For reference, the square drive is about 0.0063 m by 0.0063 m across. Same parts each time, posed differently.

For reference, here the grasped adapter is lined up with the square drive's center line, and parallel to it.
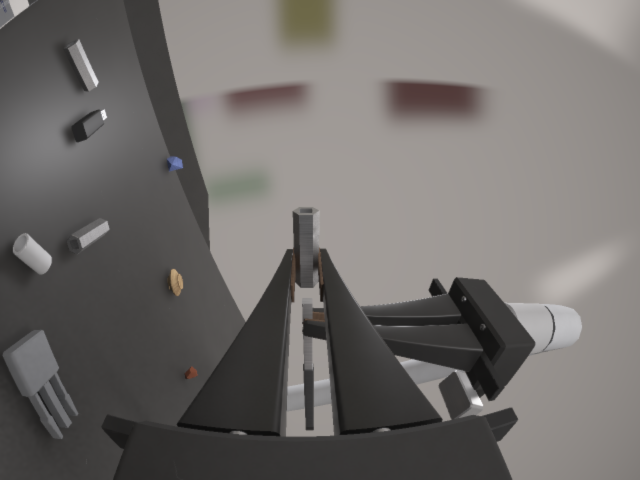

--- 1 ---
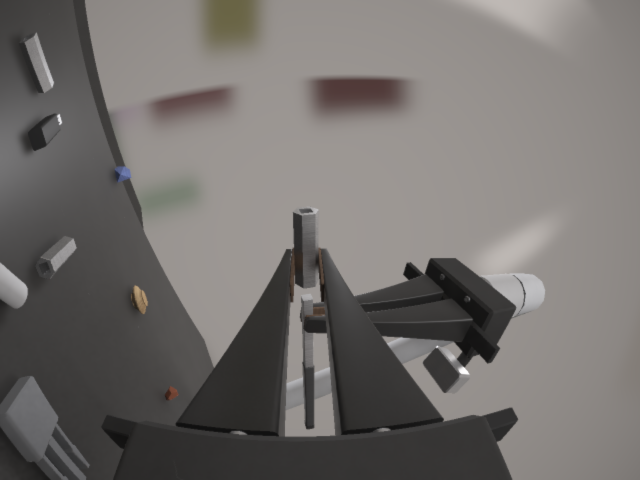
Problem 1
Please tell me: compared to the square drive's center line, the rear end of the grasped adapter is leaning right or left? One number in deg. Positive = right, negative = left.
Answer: 0
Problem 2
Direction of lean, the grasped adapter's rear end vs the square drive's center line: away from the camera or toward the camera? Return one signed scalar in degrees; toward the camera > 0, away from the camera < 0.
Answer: 0

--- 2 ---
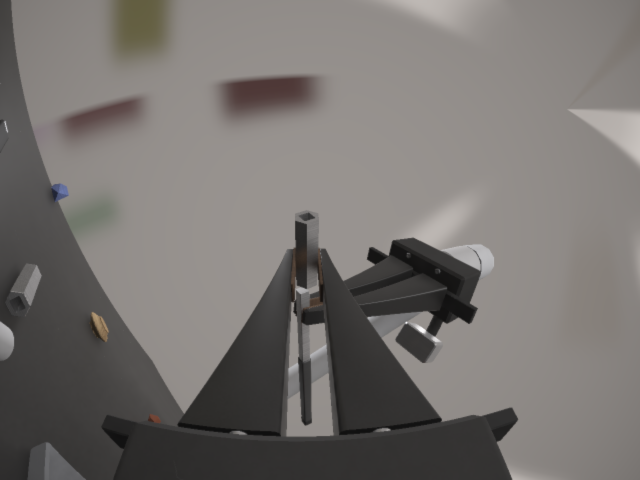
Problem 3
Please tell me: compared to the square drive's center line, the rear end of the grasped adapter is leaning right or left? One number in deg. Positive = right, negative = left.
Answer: 1
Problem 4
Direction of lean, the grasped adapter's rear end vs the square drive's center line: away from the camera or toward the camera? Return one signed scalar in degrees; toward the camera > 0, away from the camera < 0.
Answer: 9

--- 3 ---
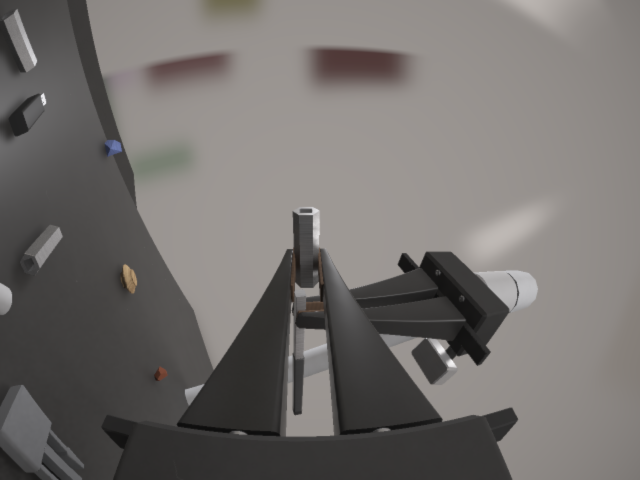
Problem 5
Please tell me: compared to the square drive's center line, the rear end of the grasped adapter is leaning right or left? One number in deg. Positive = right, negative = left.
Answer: -3
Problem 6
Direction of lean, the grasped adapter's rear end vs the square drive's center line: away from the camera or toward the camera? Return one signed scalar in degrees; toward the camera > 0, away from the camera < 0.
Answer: -6

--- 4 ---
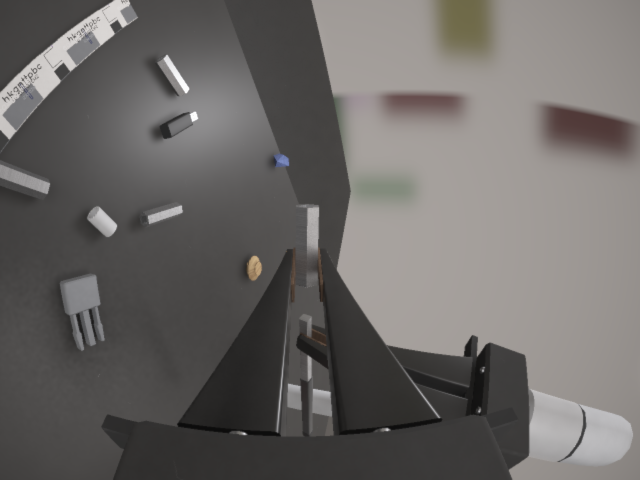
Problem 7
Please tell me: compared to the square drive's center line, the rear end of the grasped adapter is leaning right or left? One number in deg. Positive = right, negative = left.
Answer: 1
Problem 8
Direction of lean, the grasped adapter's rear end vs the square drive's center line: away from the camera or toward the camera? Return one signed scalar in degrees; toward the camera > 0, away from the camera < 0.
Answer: -10

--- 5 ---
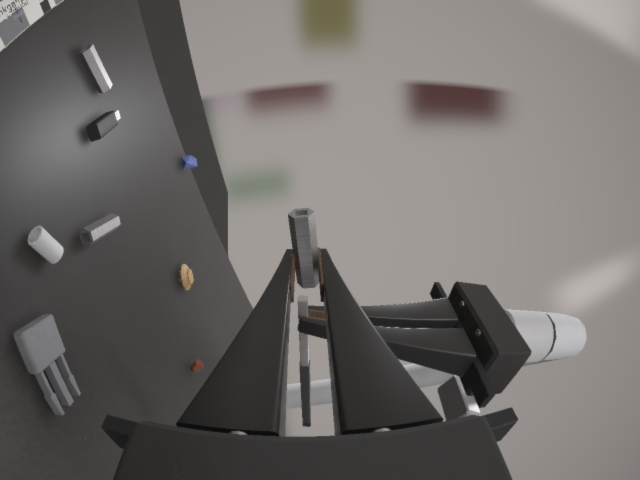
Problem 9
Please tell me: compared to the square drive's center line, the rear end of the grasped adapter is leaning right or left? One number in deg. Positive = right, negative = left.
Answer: -5
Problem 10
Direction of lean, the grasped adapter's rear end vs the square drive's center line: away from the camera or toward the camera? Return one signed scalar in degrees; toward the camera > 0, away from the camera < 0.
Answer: 3

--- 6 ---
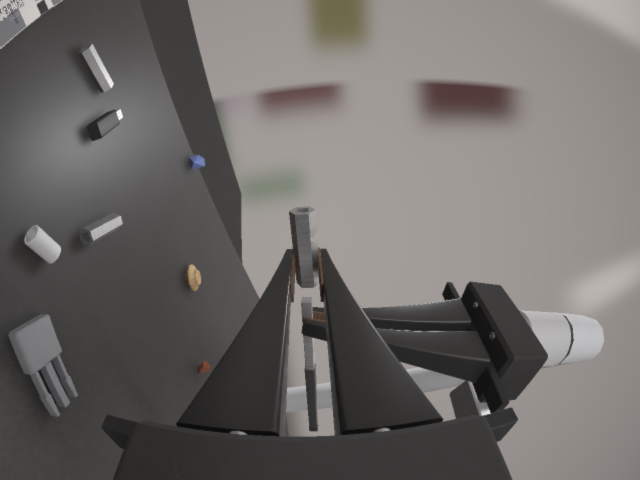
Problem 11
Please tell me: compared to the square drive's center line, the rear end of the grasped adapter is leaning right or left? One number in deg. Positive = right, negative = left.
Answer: -2
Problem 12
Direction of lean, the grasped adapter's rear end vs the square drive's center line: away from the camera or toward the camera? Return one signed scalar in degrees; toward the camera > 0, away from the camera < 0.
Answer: -1

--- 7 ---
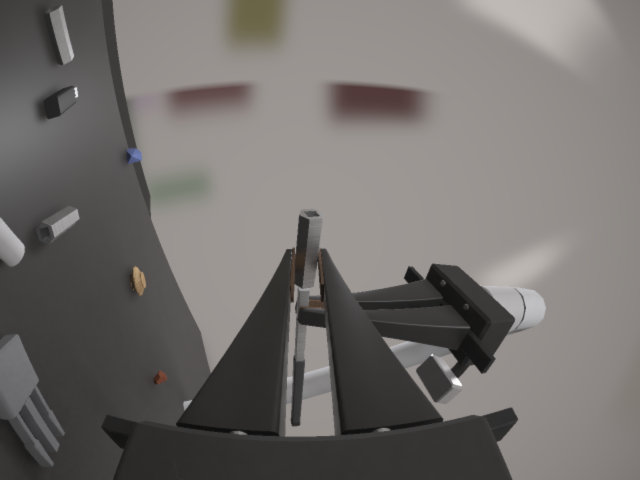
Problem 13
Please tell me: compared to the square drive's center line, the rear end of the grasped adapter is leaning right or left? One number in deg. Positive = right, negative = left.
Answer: 2
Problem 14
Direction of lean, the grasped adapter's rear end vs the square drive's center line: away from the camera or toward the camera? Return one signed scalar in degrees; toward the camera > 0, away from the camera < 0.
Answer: 5
